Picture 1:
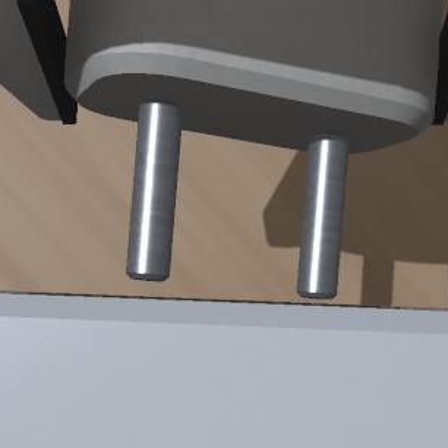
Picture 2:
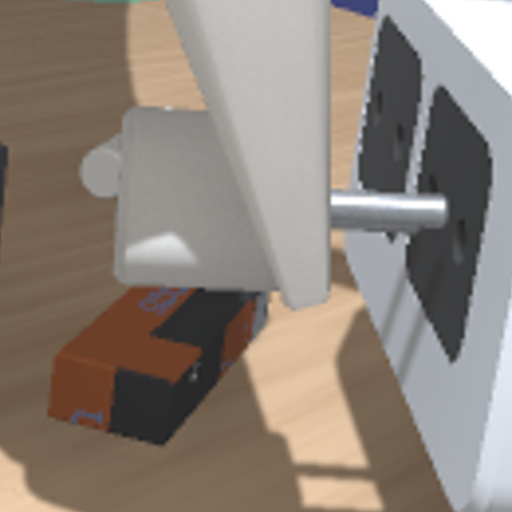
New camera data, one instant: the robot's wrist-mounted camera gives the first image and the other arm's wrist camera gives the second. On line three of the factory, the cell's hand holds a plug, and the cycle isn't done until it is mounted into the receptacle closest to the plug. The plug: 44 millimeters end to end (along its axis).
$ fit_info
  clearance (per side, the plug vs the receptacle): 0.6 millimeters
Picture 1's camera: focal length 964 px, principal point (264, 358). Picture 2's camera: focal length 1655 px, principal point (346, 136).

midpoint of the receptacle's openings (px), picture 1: (214, 300)
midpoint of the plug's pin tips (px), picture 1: (235, 289)
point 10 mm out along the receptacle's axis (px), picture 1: (218, 202)
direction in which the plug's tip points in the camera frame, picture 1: [-0.08, 1.00, 0.01]
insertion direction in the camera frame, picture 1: [-0.04, 1.00, 0.06]
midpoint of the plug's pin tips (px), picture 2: (432, 216)
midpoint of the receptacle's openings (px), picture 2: (444, 218)
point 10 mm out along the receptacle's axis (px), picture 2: (375, 211)
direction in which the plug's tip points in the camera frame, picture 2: [0.99, 0.06, 0.14]
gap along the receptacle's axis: 1 mm
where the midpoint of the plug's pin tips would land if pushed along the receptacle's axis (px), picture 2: (440, 216)
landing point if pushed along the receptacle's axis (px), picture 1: (234, 301)
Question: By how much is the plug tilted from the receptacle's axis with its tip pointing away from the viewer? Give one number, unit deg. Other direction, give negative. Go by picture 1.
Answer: -3
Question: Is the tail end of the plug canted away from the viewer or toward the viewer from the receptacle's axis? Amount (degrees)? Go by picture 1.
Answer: away, 3°
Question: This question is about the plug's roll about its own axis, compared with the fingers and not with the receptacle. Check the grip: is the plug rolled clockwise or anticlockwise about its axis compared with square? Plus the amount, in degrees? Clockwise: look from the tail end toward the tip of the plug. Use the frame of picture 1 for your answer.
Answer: anticlockwise, 23°
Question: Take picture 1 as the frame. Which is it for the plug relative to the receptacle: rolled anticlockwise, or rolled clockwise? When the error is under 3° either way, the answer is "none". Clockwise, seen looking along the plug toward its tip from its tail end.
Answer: anticlockwise
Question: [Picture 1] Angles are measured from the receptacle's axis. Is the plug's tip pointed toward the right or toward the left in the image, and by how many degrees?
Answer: Toward the left, 3°
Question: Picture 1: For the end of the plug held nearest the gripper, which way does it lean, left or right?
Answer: right
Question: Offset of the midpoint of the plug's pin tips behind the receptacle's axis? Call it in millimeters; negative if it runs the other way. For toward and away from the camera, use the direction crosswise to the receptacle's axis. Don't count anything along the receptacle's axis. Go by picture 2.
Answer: +2
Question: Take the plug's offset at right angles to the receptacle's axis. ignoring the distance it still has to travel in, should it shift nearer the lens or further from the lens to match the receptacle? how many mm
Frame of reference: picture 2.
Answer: nearer the lens, 2 mm
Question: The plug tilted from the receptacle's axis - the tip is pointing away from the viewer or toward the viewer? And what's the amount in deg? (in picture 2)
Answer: toward, 3°
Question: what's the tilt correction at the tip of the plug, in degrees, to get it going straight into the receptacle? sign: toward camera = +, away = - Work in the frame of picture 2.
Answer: -3°
